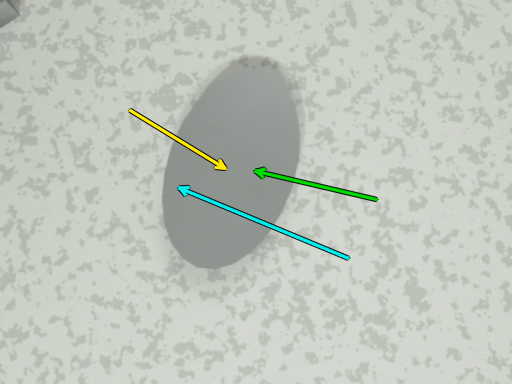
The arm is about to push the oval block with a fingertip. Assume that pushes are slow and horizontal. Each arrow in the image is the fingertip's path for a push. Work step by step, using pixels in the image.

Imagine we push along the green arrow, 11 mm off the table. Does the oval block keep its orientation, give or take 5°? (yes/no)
Center of mass: [232, 170]
Path: [376, 199] to [255, 171]
Looking along the push, its line passes 1 mm right of the center of mass.
That leaves almost no lever to turn it.
Answer: yes
